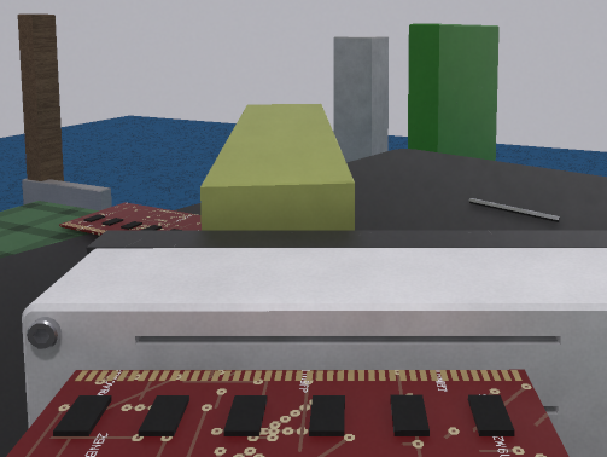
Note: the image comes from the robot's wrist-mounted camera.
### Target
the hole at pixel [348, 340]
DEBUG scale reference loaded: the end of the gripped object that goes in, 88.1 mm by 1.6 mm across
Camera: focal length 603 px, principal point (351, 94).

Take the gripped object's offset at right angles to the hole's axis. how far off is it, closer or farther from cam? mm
farther, 4 mm

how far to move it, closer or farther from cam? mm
closer, 4 mm

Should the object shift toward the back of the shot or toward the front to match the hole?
Toward the front

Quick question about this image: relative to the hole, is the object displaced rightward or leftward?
It's displaced leftward.

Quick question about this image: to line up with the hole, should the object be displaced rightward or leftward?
It should be displaced rightward.

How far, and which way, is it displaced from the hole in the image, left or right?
9 mm left
